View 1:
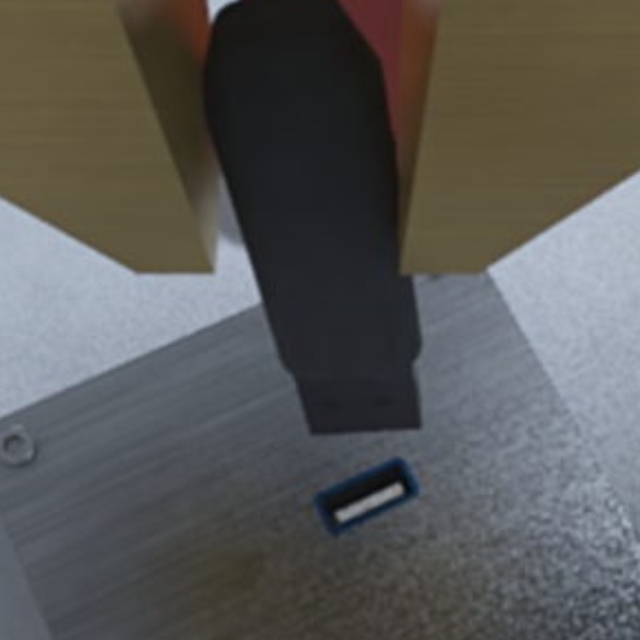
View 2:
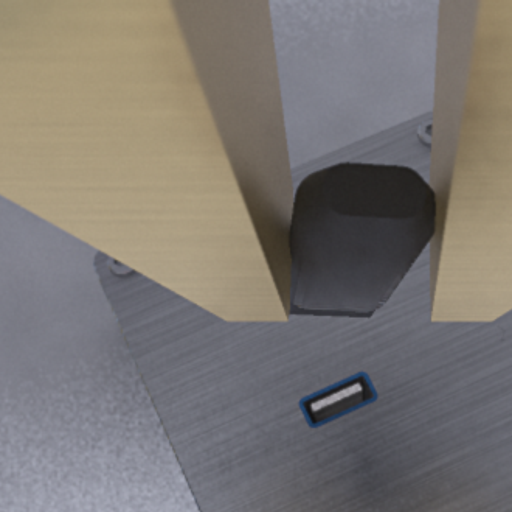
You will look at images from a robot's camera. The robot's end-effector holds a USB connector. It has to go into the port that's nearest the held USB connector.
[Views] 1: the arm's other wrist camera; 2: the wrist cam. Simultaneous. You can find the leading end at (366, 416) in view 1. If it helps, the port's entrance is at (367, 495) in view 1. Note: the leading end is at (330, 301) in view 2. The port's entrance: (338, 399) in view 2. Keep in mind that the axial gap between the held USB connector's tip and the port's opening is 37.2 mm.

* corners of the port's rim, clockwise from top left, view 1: (318, 499), (399, 461), (415, 491), (333, 530)
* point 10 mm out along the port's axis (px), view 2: (335, 379)
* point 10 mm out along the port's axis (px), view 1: (368, 475)
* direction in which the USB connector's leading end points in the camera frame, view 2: [-0.14, 0.04, 0.99]
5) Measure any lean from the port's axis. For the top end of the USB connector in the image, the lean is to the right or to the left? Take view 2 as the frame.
right
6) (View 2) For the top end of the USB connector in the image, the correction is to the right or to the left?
left
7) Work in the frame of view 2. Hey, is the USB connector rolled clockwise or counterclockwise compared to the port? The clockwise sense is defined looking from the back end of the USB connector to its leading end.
clockwise
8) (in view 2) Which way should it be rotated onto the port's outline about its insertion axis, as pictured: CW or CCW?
CCW
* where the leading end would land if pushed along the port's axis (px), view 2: (342, 393)
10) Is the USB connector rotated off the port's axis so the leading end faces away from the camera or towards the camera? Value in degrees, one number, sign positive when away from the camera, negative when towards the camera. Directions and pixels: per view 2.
16.2
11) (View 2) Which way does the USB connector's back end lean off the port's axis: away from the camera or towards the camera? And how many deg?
towards, 16.2 degrees
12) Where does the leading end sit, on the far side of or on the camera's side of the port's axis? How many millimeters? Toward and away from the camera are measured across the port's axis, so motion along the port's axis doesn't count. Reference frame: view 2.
far side, 1.1 mm
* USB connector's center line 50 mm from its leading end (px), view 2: (371, 198)
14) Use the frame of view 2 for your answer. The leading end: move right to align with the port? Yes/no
no
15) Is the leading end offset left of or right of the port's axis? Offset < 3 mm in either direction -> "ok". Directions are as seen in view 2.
ok
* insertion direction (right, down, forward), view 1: [0.00, 0.30, 0.95]
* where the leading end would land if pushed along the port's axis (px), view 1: (361, 504)
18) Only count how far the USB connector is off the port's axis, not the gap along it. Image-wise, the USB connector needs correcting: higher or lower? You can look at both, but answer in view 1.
Higher
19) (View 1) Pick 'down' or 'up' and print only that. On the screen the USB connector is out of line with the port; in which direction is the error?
down
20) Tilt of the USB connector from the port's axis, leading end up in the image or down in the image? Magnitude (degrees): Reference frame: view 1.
down, 15.2 degrees
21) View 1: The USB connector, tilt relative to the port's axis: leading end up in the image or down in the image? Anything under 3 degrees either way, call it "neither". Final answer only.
down
